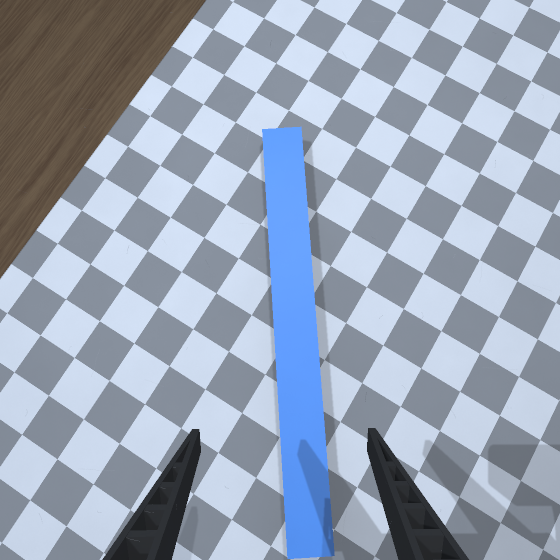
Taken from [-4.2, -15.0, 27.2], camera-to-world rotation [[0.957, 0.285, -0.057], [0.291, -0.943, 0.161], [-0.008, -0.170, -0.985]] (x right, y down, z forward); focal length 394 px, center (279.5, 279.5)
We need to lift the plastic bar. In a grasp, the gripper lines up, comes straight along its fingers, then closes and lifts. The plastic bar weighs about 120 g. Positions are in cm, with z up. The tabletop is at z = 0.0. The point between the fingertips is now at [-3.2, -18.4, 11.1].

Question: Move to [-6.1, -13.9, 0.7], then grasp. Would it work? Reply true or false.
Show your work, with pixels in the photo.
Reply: Open fingertips: [212, 324] and [309, 323]
Their height above the table: 0.7 cm
Way in: a finger hits the plastic bar at [311, 338].
Answer: false

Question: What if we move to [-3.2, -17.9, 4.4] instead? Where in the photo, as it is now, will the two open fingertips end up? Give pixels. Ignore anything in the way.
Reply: [227, 403] and [344, 403]

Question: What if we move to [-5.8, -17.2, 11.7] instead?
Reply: [142, 392] and [312, 390]
